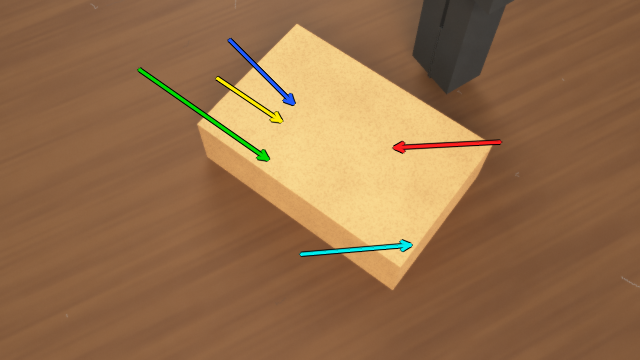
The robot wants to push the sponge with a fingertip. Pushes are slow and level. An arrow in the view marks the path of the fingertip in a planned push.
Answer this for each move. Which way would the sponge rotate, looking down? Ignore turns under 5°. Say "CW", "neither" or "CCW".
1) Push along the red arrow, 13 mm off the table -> CW
